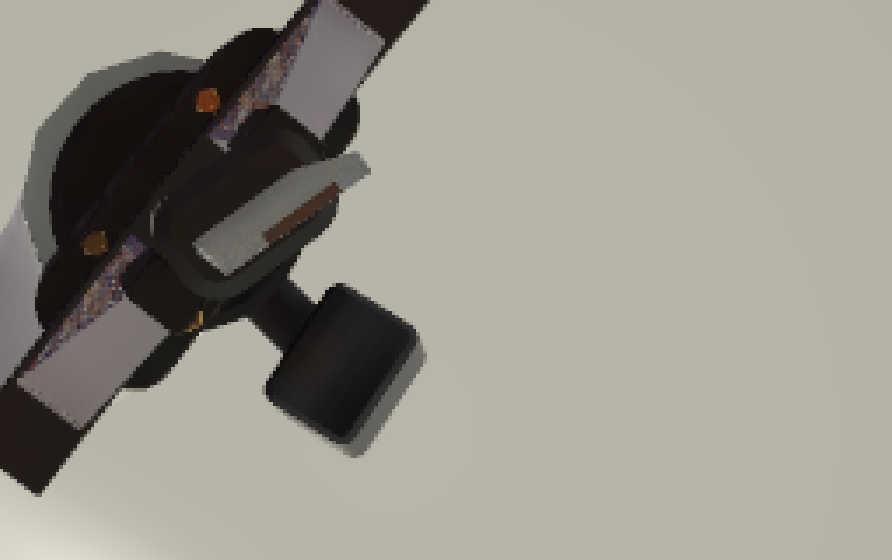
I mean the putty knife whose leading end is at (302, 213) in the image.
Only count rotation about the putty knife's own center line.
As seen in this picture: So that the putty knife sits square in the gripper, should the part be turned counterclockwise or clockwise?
Counterclockwise
